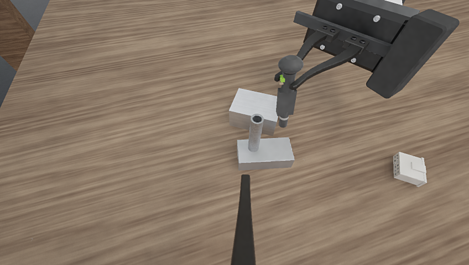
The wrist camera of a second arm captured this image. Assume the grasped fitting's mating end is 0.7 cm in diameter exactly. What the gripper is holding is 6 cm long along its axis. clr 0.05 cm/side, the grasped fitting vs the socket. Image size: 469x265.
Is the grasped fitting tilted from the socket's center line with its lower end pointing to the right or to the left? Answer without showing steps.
Right
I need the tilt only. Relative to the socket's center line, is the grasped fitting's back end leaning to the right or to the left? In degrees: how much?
6 degrees left
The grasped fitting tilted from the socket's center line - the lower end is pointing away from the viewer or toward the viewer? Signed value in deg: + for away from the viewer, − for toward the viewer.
-7
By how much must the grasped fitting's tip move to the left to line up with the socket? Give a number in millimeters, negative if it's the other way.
22
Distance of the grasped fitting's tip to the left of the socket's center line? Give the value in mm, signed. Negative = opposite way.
-22
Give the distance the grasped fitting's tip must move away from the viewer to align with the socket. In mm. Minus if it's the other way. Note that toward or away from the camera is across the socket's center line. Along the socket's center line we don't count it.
3
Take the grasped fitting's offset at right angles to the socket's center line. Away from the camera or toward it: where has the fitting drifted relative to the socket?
Toward it
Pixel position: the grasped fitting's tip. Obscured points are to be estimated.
(282, 124)
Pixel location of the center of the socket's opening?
(257, 118)
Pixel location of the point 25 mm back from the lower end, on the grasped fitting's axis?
(285, 101)
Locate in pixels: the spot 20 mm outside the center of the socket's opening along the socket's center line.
(259, 102)
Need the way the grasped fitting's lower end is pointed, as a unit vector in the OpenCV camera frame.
[0.07, 0.69, 0.72]
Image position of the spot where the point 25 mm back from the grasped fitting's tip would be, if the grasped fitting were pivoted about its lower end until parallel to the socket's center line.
(289, 104)
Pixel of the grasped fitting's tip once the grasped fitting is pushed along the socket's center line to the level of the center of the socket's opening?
(282, 126)
